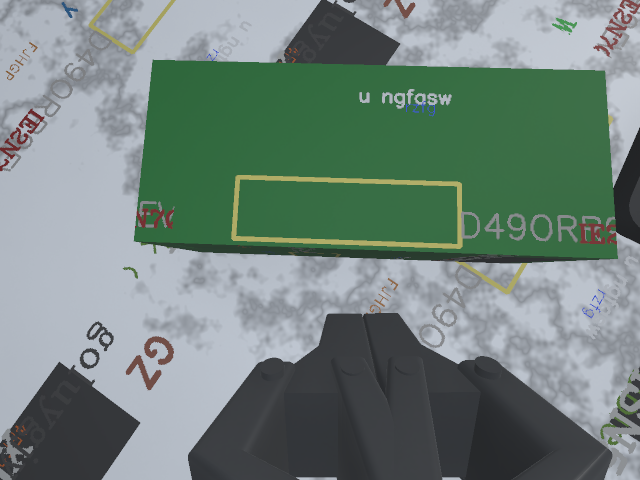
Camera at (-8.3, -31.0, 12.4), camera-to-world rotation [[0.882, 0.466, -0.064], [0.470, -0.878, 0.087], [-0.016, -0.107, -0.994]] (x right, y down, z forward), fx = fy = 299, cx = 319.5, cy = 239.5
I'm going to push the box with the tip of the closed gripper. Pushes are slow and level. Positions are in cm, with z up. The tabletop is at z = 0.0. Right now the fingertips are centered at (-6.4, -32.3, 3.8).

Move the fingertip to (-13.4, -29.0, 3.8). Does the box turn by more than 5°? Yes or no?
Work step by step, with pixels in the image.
The push goes from (361, 347) to (204, 133).
In the image, it goes mostly up.
The center of mass is at (363, 179). Projected to the push's height, it's at (370, 163).
The push's line passes left of the center of mass.
Pushing up, left of the center of mass, turns it clockwise.
Answer: Yes
